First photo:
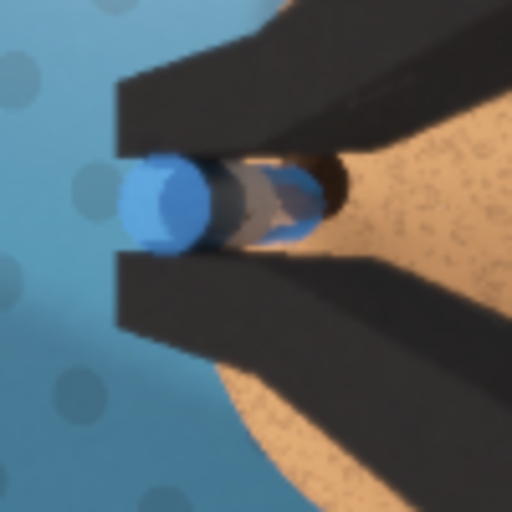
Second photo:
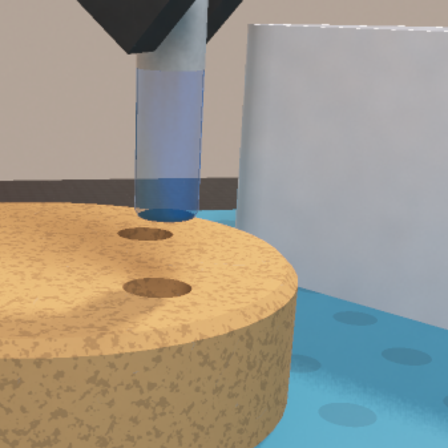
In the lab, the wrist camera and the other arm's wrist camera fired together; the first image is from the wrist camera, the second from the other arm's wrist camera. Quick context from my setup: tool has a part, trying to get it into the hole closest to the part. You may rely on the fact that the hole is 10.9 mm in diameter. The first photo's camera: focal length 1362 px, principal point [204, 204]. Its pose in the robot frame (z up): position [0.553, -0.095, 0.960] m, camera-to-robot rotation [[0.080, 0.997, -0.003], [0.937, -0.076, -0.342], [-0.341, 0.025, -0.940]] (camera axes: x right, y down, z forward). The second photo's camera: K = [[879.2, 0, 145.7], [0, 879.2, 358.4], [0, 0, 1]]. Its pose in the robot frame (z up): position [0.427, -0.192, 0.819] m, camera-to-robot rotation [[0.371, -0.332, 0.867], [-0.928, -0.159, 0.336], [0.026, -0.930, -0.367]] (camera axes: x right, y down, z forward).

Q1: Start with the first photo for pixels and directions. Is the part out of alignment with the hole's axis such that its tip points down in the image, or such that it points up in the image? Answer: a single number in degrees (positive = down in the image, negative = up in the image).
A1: 1
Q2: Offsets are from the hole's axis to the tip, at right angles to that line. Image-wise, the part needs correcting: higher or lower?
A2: Higher
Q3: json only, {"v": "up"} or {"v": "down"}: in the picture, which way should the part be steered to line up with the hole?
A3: {"v": "up"}
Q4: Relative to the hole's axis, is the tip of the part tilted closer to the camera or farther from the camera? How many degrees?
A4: 0°
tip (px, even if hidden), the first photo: [289, 204]
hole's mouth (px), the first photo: [311, 184]
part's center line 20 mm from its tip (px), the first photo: [239, 204]
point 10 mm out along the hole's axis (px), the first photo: [291, 185]
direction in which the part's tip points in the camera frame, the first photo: [0.35, 0.00, 0.94]
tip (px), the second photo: [166, 215]
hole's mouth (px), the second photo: [157, 287]
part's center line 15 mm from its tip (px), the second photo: [169, 115]
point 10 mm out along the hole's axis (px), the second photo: [159, 224]
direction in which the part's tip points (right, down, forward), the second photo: [-0.02, 0.92, 0.39]
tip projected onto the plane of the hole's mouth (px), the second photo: [163, 283]
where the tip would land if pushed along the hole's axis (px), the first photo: [311, 202]
